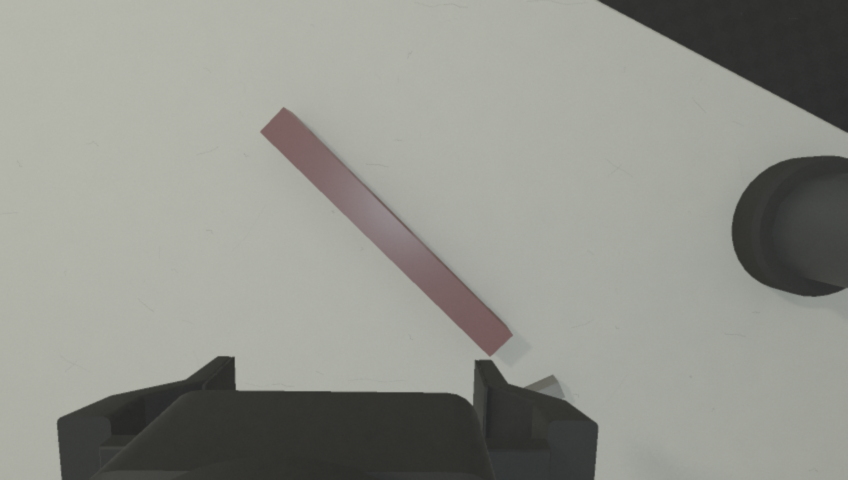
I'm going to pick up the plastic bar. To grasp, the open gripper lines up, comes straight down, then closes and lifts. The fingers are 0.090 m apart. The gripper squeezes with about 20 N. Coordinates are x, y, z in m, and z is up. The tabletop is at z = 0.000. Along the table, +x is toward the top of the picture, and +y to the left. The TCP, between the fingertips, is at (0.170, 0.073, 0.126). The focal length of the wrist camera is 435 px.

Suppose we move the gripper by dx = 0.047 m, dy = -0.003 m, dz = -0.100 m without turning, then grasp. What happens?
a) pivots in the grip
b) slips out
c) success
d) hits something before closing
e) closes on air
e
